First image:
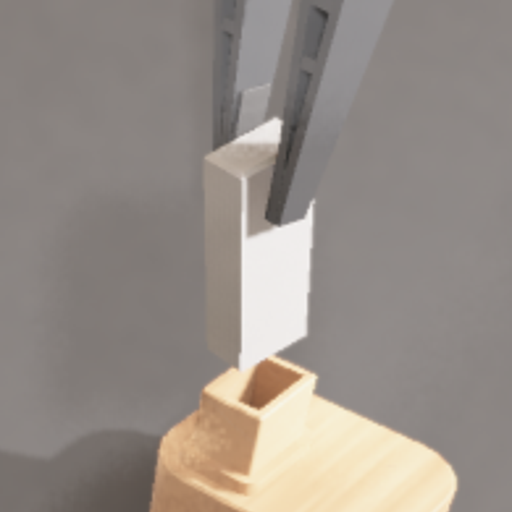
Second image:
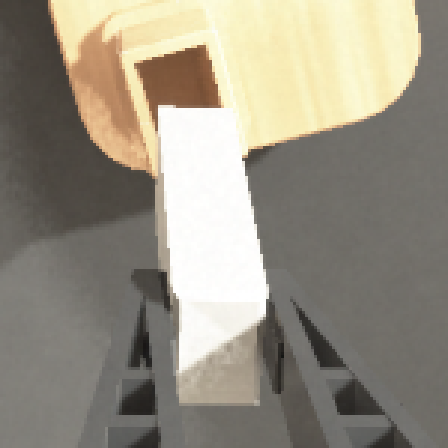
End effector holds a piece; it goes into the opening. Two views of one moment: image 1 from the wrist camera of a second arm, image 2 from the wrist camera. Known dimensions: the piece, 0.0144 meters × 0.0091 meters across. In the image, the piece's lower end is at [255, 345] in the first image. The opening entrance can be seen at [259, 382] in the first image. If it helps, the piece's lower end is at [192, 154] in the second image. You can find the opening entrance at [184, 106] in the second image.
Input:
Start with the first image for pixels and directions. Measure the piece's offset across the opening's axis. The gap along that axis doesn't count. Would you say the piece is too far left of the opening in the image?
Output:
Yes
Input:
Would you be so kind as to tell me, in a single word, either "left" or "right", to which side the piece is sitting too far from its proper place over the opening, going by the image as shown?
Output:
left
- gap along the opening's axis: 9.5 mm
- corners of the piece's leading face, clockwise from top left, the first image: [213, 351], [269, 319], [298, 338], [241, 371]
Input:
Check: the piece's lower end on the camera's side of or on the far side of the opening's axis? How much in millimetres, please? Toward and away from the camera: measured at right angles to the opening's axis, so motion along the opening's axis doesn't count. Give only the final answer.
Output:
camera's side, 2.8 mm
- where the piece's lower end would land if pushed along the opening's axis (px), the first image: [246, 389]
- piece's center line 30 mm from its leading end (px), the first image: [258, 196]
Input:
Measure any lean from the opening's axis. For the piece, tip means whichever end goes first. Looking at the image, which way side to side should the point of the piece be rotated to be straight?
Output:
Left
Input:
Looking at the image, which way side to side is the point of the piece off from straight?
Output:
Right
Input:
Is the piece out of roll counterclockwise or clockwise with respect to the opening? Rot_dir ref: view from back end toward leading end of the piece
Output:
clockwise
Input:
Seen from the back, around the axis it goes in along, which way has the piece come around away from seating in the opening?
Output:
Clockwise
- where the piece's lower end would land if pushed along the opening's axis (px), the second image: [187, 130]
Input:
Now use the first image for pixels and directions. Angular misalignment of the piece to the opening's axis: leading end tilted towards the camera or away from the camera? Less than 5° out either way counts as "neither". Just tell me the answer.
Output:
away
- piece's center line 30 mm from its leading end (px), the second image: [210, 297]
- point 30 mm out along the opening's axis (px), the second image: [204, 185]
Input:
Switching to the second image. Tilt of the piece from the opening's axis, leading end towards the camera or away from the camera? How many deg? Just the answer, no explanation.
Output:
towards, 11°
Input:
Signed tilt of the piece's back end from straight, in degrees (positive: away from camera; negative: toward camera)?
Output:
+11°
